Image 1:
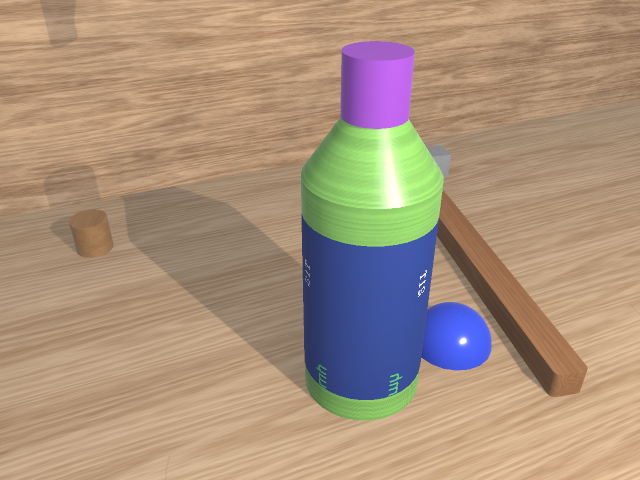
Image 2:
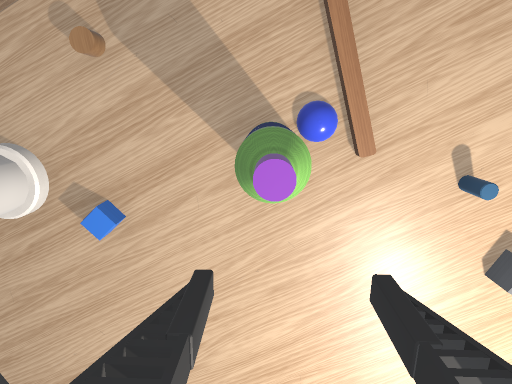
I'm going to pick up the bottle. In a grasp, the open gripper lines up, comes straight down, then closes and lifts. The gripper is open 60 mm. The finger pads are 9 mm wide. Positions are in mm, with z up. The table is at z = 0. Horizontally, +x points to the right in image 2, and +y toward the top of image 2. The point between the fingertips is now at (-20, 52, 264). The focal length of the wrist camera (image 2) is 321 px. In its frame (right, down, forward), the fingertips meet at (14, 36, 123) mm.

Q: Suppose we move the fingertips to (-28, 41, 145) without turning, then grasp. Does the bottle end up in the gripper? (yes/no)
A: no

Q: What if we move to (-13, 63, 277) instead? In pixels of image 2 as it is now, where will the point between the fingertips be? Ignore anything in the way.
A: (315, 275)

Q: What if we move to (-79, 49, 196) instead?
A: (184, 228)
